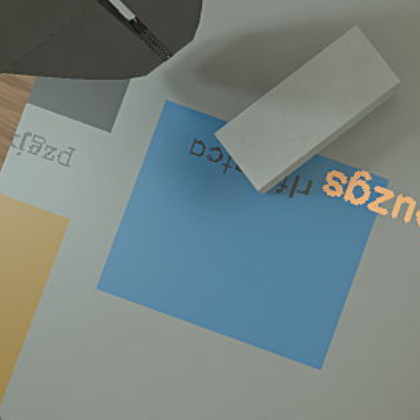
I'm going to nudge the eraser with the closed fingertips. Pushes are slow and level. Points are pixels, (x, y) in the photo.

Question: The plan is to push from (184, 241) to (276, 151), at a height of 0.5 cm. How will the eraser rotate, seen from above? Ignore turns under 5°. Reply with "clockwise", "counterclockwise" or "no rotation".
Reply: no rotation
